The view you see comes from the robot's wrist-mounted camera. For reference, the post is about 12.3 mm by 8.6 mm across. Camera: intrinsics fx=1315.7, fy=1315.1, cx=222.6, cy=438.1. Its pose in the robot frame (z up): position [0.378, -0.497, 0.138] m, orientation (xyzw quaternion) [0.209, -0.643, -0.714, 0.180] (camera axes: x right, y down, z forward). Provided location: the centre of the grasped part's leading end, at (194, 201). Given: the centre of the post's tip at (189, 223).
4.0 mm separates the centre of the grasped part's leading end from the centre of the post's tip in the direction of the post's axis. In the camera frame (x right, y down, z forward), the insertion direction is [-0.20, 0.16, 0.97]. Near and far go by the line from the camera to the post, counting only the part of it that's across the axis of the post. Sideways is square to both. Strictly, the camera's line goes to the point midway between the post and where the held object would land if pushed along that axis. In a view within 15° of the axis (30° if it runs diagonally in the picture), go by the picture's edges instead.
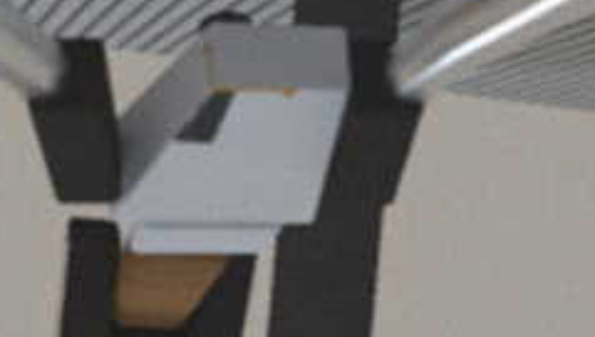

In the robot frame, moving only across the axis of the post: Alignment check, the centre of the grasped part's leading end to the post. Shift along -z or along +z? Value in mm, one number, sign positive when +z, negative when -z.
1
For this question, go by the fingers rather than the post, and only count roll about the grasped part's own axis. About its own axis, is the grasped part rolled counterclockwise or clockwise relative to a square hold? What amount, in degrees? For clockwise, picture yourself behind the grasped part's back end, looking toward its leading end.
4° counterclockwise
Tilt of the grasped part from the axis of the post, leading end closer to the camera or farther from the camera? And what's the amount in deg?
1° closer
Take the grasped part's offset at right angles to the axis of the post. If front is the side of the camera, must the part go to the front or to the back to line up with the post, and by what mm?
To the front, 1 mm.
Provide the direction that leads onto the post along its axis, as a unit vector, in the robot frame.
[-0.34, 0.90, 0.26]
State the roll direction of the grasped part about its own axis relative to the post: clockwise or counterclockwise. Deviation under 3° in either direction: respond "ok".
counterclockwise
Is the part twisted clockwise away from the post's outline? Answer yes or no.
No
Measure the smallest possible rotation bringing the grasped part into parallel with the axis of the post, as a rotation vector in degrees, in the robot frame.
[0, -1, 1]
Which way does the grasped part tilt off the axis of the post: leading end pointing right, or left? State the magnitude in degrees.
1° left
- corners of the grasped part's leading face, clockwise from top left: (123, 149), (257, 152), (264, 253), (130, 253)
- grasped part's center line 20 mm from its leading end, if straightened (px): (228, 140)
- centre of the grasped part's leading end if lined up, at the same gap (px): (195, 213)
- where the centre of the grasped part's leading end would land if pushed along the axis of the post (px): (189, 212)
